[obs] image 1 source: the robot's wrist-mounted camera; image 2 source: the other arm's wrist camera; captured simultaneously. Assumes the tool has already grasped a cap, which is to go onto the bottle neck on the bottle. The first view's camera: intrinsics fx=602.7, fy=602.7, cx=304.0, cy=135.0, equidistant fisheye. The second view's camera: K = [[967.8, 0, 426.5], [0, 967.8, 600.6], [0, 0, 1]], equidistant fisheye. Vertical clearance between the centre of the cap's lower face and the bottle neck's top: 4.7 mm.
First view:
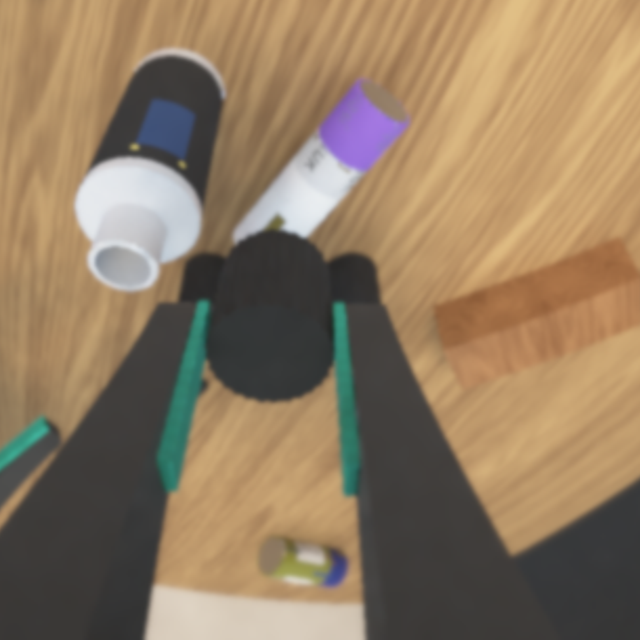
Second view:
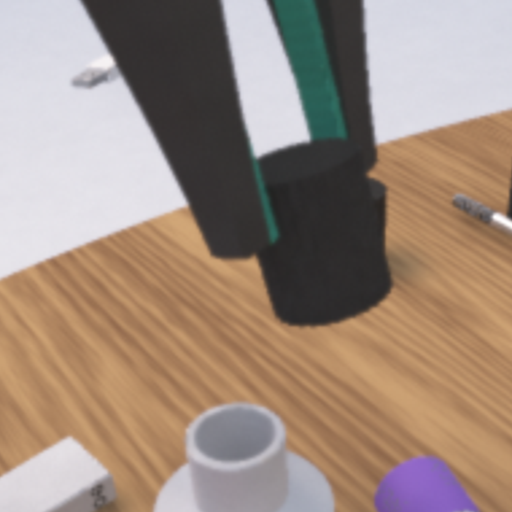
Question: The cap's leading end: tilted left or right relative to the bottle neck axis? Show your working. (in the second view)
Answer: Leading end at [332, 296]
20 mm back along its center line: [301, 181]
If it were straight, that would be at [332, 184]
The difference has a component of 30.1 px left
At about 6.83 px/mm, that's 30.1 / 6.83 = 4.4 mm
Its rear end leans asin(4.4 / 20) = 13° that way, so its leading end points right
Final answer: Right
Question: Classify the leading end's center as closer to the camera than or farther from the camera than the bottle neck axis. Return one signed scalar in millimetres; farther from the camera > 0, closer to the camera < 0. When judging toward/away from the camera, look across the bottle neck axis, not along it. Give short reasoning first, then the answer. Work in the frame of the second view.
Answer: The second view: leading end at [332, 296], bottle neck at [234, 433]
The first view: leading end at [275, 275], bottle neck at [122, 267]
Let g be the gap along the axis, d the offset away from the second view's camera, and s the offset to the right in the second view
s ≈ 15.6 mm
In the second view it looks 19.9 mm out along the axis: 0.76 g + 0.65 d - 0.05 s = 19.9
In the first view it looks -6.1 mm out along the axis: 0.75 g - 0.57 d + 0.34 s = -6.1
Solving: g = 4.8 mm, d = 26.3 mm
Final answer: 26.3
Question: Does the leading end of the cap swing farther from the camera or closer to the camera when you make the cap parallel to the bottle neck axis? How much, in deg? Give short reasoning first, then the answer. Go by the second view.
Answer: If it were straight, the cap would be seen about 57° from end-on
It's seen about 65° from end-on
Its rear end leans 65 - 57 = 8° farther from the camera, so its leading end points closer to the camera
Final answer: Farther, 8°
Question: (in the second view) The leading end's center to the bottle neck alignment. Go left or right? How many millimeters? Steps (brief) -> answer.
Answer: Leading end at [332, 296], bottle neck at [234, 433]
Gap along the axis ≈ 4.7 mm
Pushed straight on, it lands at [333, 321]
Its miss has a component of 103.8 px right
Scale that way ≈ 6.67 px/mm
Offset = 103.8 / 6.67 = 15.6 mm
Final answer: Left, 15.6 mm
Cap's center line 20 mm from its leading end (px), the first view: [270, 343]
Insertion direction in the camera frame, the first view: [-0.02, -0.55, 0.83]
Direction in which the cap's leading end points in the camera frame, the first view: [0.00, -0.31, 0.95]
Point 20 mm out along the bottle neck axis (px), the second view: [222, 316]
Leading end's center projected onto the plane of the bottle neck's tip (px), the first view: [276, 257]
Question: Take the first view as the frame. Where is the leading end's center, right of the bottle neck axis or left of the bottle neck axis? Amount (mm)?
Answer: Right, 28.8 mm
